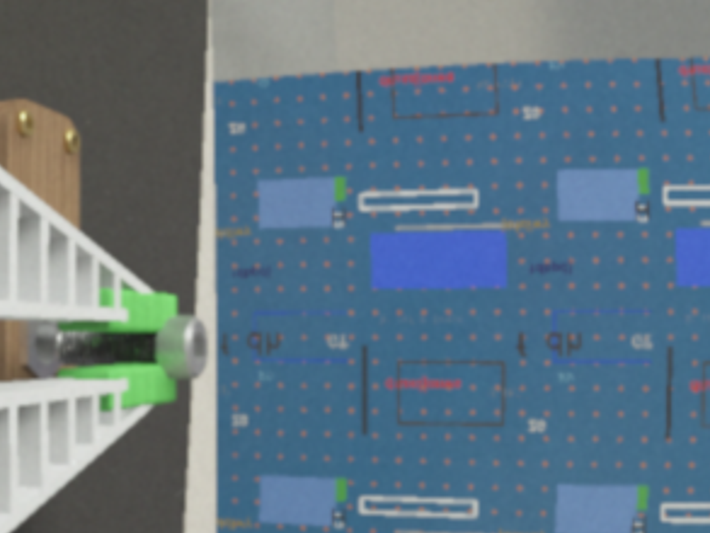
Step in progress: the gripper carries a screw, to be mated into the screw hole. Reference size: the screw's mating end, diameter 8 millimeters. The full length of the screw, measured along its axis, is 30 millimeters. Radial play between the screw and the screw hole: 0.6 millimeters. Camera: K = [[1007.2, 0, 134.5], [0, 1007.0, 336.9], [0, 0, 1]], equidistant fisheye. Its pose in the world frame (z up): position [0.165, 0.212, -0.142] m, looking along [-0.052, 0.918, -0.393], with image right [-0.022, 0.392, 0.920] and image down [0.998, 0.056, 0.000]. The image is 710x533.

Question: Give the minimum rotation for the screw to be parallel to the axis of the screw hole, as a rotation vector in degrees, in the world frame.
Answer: [0, 0, 0]
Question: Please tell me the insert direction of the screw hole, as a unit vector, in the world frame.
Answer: [0.00, 0.00, -1.00]
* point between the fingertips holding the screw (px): [151, 348]
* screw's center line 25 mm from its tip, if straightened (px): [177, 348]
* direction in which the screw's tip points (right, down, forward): [-0.92, 0.00, 0.39]
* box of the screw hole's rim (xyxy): [35, 320, 56, 364]
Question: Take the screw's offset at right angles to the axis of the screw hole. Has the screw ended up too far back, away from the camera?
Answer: Yes
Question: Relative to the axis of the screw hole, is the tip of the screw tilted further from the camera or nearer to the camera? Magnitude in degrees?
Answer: 0 degrees
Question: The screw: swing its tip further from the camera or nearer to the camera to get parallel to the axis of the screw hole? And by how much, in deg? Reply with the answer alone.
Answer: 0 degrees
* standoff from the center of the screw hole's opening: 2.8 mm
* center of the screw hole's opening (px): [46, 342]
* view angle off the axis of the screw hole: 62 degrees
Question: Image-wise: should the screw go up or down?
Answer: Up
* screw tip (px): [64, 347]
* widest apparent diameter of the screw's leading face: 37 px
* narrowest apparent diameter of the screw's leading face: 17 px
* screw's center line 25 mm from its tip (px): [177, 348]
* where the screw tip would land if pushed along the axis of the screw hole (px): [52, 347]
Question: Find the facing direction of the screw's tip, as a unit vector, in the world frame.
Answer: [0.00, 0.00, -1.00]
